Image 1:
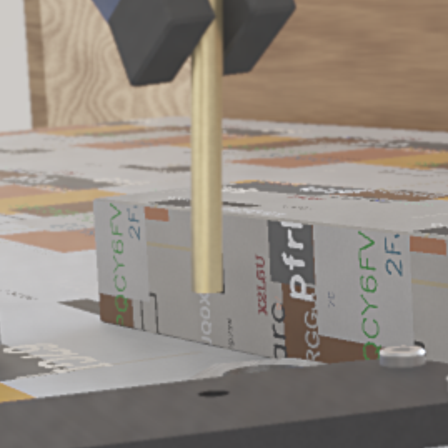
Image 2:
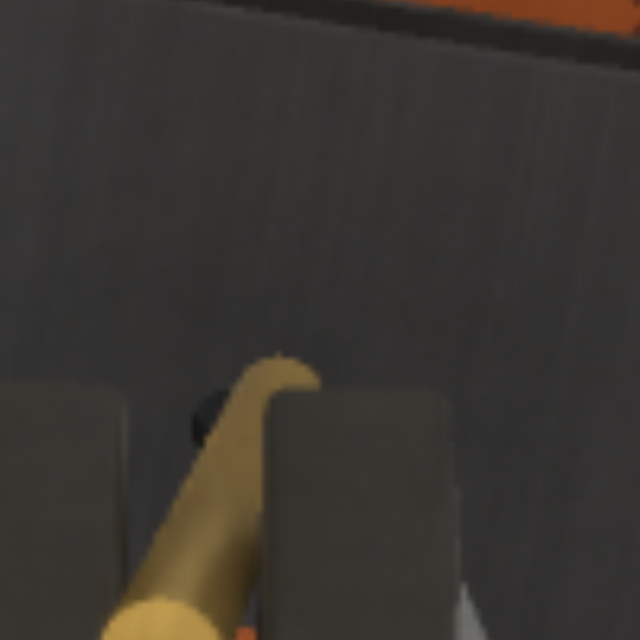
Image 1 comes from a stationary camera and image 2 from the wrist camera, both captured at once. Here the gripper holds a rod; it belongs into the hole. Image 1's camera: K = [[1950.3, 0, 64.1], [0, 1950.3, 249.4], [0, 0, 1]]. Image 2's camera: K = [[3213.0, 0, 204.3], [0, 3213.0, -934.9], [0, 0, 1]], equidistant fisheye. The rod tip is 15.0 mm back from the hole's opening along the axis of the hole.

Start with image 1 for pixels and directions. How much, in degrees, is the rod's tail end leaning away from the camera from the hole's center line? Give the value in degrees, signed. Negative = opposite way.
1

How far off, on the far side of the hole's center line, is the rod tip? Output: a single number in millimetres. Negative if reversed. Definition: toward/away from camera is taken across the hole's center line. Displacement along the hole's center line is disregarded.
-5.6

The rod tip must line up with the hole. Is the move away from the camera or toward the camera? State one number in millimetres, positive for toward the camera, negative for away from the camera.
-5.6

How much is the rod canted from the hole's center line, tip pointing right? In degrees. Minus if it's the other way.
-3

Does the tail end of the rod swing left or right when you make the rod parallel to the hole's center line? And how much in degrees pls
Left, 3°
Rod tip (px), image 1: x=206, y=290
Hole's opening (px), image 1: x=213, y=393
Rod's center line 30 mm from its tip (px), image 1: x=206, y=62
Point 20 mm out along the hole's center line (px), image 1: x=205, y=247
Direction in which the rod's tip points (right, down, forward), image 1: [0.01, 0.99, 0.12]
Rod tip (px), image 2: x=278, y=398
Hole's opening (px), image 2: x=232, y=428
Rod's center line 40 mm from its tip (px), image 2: x=187, y=601
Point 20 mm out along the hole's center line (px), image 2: x=214, y=518
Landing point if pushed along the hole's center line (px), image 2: x=286, y=340
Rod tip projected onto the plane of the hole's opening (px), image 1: x=212, y=402

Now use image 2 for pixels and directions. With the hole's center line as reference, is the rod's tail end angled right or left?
Left

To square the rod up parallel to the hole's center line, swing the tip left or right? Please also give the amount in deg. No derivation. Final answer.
Left, 3°
